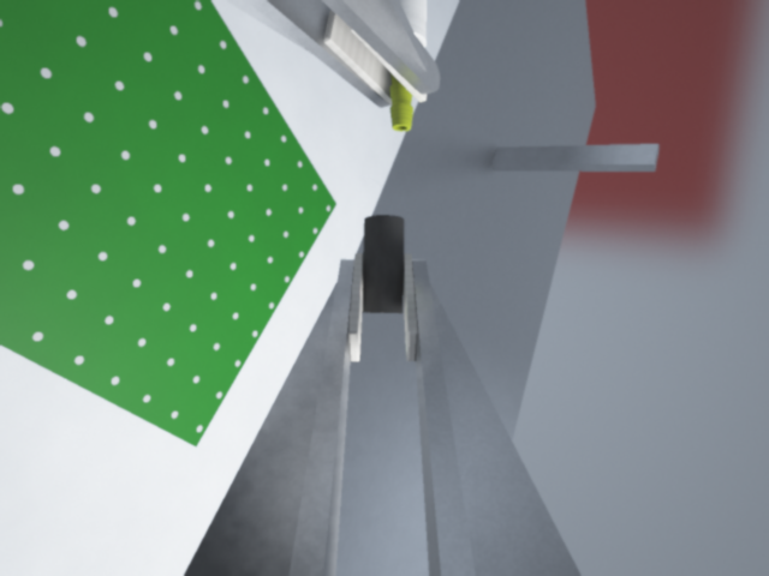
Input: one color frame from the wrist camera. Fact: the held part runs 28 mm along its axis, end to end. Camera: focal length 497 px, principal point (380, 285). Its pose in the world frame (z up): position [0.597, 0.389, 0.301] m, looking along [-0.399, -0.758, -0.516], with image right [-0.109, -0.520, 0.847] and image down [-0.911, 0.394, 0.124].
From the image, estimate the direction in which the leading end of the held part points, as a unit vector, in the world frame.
[0.88, -0.45, -0.14]
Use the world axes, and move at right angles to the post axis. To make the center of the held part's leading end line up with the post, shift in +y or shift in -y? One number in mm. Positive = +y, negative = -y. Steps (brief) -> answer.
Move right ≈ 5.0 mm, along [-0.11, -0.50, 0.86]
Move away from the camera ≈ 4.7 mm, along [-0.46, -0.74, -0.49]
y: 5.0 × -0.5 + 4.7 × -0.74 = -6.0 mm
So: -6.0
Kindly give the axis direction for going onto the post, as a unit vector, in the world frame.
[0.88, -0.45, -0.15]
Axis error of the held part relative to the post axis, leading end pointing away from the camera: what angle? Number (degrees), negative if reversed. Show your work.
If it were straight, the held part would be seen about 78° from end-on
It's seen about 79° from end-on
Its tail end leans 79 - 78 = 1° away from the camera, so its leading end points towards the camera
So: -1
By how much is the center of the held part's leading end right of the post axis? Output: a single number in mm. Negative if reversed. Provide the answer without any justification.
-5.0
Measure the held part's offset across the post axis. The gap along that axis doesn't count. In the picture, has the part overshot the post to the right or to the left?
It has overshot to the left.
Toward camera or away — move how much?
4.7 mm away from the camera.
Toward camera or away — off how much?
4.7 mm toward the camera.
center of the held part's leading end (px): (384, 218)
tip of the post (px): (401, 128)
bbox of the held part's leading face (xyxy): [363, 214, 404, 222]
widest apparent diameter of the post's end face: 19 px
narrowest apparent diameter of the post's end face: 7 px
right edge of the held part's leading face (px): (404, 219)
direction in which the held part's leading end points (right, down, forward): [0.02, -1.00, 0.07]
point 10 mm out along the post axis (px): (401, 160)
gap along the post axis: 29.2 mm
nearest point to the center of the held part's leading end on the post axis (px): (400, 222)
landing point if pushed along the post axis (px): (385, 122)
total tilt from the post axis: 1 degree
